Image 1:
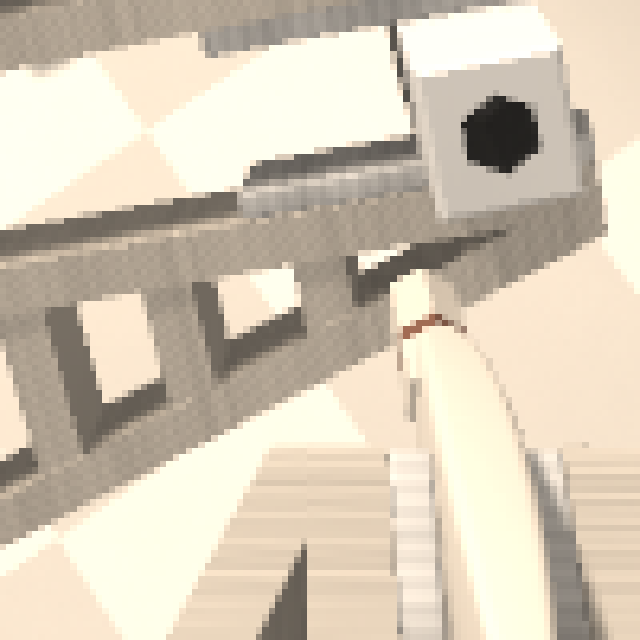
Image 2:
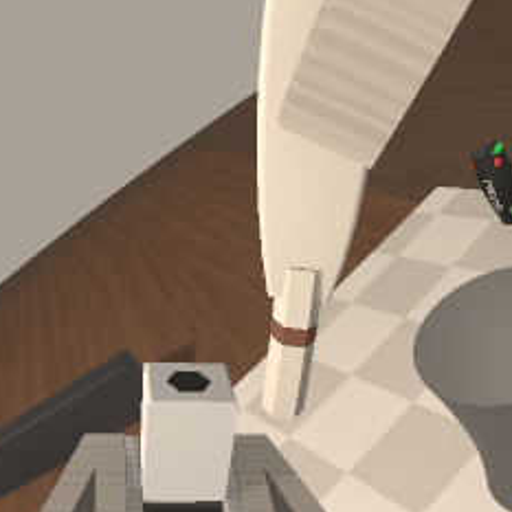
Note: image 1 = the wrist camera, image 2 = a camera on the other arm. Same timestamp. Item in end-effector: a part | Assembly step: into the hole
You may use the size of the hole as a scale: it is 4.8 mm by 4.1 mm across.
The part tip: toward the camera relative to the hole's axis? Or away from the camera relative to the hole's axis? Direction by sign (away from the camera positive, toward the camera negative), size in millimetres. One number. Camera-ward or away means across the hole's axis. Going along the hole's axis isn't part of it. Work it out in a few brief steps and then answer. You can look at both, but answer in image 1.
Image 1: tip at (421, 300), hole at (500, 135)
Image 2: tip at (282, 408), hole at (189, 381)
Let g be the gap along the axis, d the offset away from image 1's camera, and s the offset to the right in image 1
s ≈ -7.1 mm
In image 1 it looks 6.6 mm out along the axis: 0.29 g + 0.95 d + 0.12 s = 6.6
In image 2 it looks -1.8 mm out along the axis: 0.86 g + 0.14 d + 0.5 s = -1.8
Solving: g = 0.8 mm, d = 7.6 mm
=> +7.6
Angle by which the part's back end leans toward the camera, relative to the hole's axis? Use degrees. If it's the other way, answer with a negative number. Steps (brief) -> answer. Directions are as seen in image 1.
Tip at (421, 300)
30 mm back along its center line: (477, 539)
If it were straight, that would be at (478, 556)
The difference has a component of 16.0 px toward the camera
At about 21.08 px/mm, that's 16.0 / 21.08 = 0.8 mm
Its back end leans asin(0.8 / 30) = 2° that way, so its tip points away from the camera
=> +2
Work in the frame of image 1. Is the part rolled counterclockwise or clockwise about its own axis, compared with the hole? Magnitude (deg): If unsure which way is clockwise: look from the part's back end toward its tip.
clockwise, 13 degrees
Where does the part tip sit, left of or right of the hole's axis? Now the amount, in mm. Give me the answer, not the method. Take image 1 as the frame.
left, 7.1 mm
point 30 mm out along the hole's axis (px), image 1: (592, 336)
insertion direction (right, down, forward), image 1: [-0.03, -0.40, 0.92]
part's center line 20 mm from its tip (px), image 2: (308, 205)
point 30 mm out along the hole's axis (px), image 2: (207, 79)
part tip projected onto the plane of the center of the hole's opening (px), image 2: (281, 415)
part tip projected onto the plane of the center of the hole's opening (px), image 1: (419, 295)
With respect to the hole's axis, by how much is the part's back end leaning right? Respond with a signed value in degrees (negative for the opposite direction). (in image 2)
-1
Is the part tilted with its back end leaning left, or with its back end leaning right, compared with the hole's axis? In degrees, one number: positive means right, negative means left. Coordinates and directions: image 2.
-1
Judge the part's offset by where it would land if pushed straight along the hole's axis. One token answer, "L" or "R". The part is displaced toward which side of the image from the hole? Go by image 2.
R
